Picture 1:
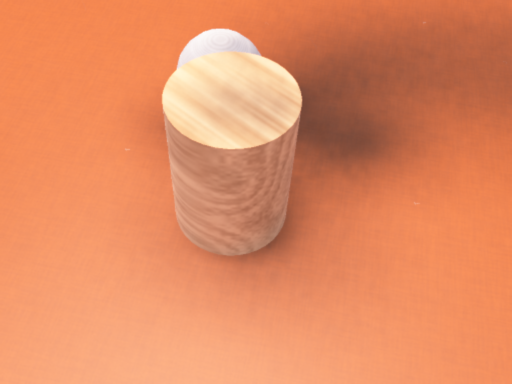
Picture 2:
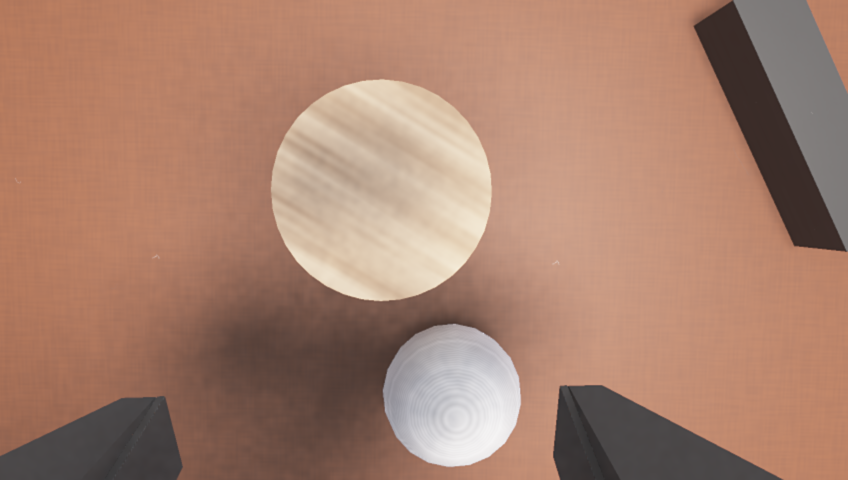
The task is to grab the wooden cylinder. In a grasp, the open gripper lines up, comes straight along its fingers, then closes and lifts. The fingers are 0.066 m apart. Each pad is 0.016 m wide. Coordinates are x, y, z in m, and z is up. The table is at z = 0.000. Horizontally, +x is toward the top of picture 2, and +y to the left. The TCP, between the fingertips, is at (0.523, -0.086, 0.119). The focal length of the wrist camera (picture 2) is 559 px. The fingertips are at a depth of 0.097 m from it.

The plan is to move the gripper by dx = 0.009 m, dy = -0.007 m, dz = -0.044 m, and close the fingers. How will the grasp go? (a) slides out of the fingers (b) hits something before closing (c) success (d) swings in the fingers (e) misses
e

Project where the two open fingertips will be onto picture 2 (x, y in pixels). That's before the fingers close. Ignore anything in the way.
(278, 327) and (541, 321)

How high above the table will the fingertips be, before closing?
0.075 m
